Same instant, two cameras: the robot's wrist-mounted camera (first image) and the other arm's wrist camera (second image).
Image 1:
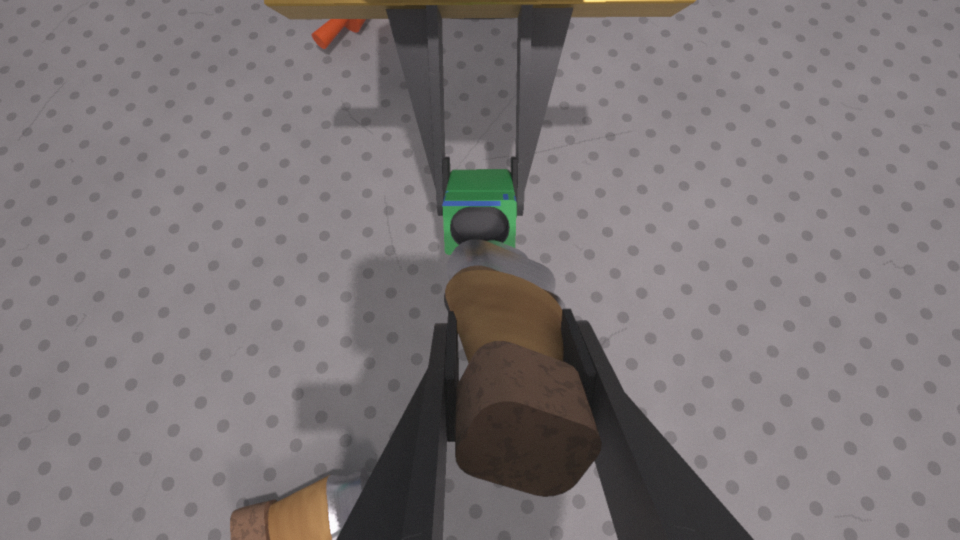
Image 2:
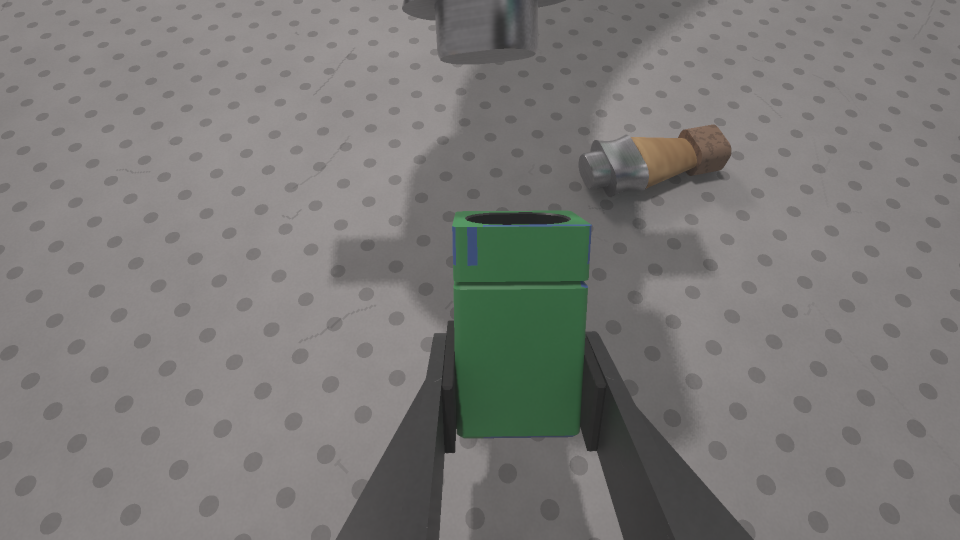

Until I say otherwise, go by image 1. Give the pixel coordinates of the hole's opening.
(479, 228)

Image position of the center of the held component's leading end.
(499, 264)

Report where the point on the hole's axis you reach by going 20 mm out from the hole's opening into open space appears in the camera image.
(479, 258)

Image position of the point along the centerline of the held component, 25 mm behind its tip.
(508, 322)

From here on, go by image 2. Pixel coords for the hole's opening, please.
(517, 217)

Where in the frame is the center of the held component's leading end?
(487, 57)

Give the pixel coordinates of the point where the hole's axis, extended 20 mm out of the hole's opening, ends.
(519, 81)

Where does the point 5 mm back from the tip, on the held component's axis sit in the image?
(486, 18)

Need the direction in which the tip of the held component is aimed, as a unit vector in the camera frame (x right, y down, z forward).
[0.04, 0.96, 0.26]

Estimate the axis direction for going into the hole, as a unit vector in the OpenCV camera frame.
[0.00, 0.97, 0.26]

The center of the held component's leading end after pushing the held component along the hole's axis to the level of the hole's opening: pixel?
(487, 218)

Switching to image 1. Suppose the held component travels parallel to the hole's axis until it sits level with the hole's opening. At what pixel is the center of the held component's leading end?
(496, 227)

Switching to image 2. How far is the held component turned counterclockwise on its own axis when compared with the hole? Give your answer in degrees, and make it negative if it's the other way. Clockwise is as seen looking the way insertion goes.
-25

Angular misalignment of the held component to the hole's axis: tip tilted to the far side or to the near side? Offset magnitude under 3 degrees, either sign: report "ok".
ok

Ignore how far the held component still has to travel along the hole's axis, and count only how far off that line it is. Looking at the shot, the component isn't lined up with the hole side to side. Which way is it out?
Left

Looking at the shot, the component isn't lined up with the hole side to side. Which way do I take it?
Right

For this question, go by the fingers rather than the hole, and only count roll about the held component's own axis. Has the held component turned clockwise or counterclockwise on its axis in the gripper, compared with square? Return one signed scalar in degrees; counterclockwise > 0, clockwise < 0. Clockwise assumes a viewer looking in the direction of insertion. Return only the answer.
-25
